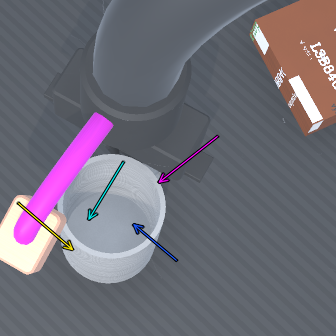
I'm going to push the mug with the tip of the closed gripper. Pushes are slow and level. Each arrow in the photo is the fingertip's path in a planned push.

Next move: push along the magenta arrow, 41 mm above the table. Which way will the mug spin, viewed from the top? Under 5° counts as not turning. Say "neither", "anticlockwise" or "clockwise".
neither
